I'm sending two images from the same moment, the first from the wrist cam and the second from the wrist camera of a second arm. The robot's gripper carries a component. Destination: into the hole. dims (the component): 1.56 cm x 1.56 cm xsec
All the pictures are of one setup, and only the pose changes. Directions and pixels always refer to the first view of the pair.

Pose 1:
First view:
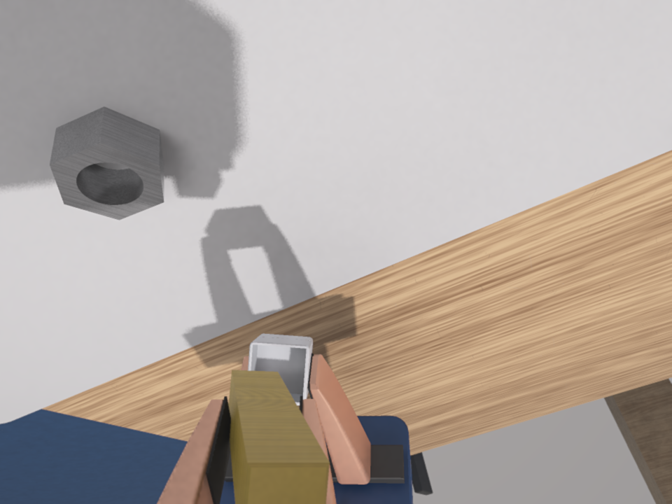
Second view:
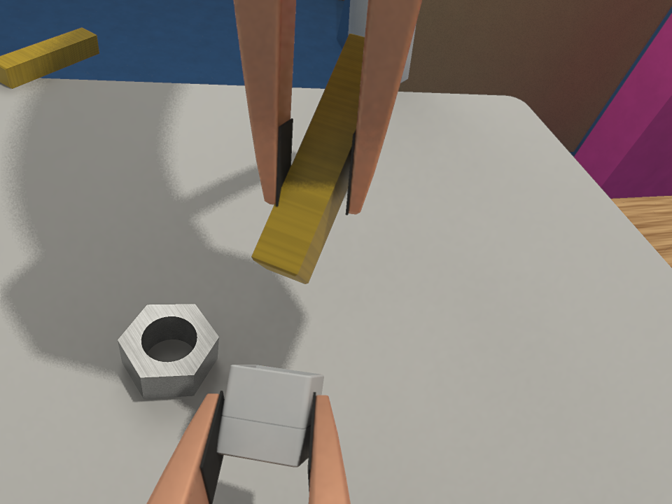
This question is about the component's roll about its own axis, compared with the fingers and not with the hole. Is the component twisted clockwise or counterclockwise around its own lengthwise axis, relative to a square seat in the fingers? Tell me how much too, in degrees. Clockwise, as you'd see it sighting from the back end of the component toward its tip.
6° clockwise
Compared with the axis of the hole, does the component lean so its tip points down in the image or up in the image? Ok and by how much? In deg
1° up
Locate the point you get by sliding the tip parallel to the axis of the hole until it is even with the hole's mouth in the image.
(265, 374)

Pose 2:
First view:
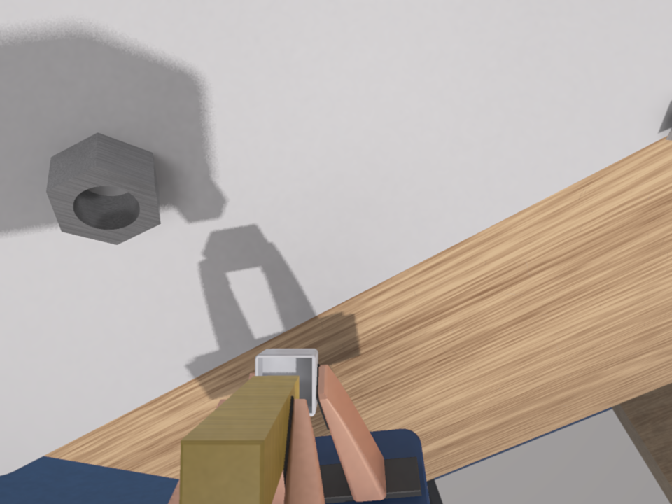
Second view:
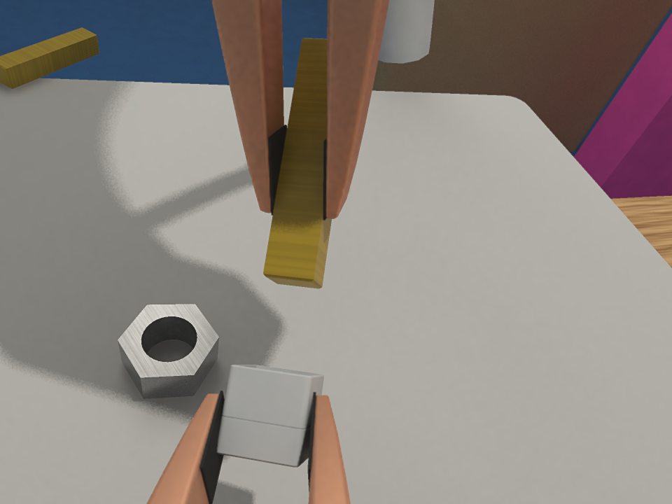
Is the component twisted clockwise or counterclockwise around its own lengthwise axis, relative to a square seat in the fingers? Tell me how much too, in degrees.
0°
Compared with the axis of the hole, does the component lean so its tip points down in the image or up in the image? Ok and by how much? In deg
0°
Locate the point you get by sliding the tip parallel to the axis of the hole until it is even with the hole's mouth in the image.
(285, 385)

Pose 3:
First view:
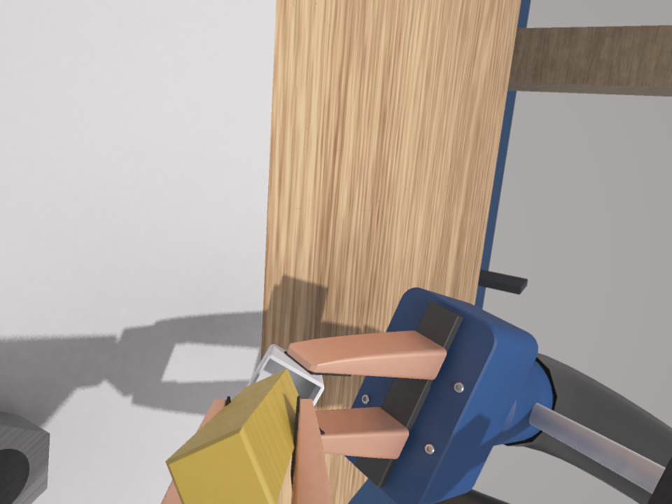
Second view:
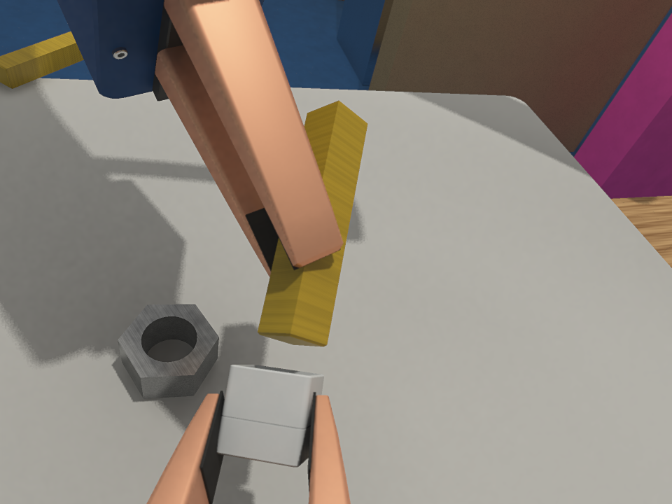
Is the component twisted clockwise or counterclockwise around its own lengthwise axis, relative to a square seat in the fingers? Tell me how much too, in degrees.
24° counterclockwise
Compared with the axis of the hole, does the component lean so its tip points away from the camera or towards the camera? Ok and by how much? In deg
4° away
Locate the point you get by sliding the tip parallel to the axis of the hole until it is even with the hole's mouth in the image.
(276, 391)
